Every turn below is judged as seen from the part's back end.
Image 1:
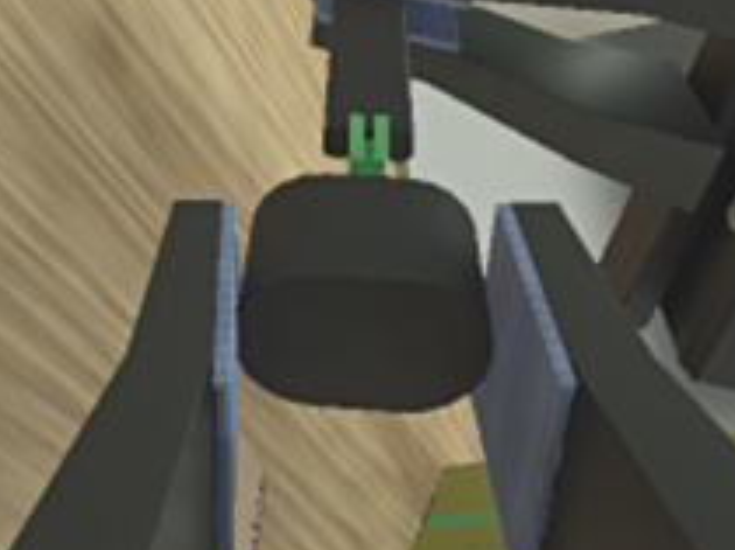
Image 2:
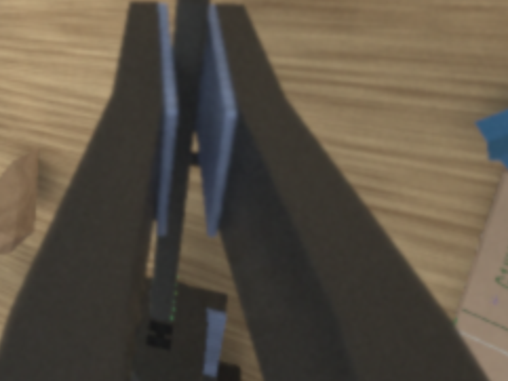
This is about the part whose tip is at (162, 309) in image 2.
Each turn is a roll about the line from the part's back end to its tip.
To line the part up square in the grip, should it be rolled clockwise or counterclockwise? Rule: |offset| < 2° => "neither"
counterclockwise
